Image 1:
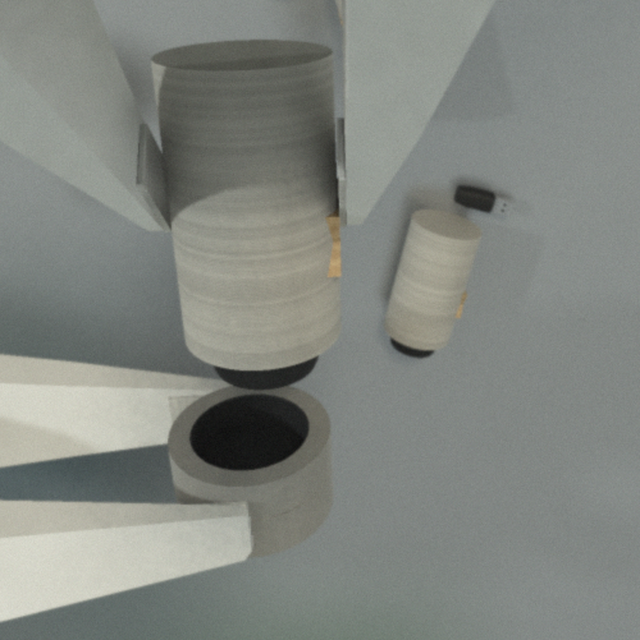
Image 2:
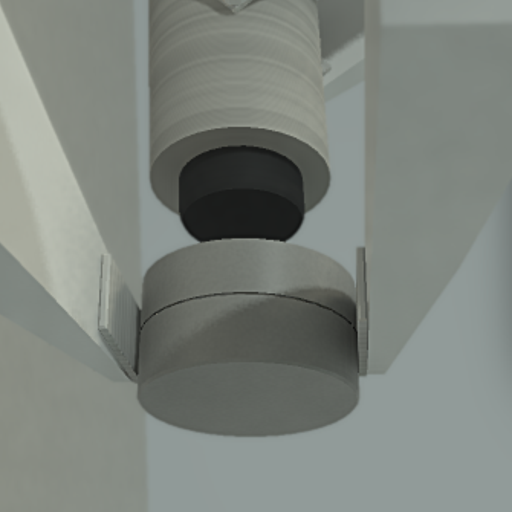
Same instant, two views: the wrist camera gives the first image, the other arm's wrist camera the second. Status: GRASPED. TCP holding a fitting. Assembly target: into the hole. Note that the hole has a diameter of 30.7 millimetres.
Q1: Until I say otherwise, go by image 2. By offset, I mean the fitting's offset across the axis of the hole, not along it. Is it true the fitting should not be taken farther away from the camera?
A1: Yes
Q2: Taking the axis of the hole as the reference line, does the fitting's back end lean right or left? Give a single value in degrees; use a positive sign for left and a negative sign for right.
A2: +3
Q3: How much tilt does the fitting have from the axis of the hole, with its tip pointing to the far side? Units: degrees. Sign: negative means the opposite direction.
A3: 0
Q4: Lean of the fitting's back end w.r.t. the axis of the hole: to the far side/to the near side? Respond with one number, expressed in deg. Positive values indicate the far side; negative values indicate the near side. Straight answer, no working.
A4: 0
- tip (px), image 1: [266, 362]
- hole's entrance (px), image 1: [249, 429]
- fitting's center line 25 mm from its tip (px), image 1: [259, 274]
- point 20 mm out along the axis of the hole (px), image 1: [243, 367]
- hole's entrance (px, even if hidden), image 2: [250, 292]
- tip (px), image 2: [243, 221]
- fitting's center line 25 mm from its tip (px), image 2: [238, 124]
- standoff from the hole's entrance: 19.7 mm
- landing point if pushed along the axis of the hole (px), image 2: [242, 304]
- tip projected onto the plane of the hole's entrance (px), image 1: [271, 423]
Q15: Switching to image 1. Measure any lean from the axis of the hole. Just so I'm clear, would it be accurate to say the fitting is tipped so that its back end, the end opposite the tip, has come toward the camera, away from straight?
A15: No
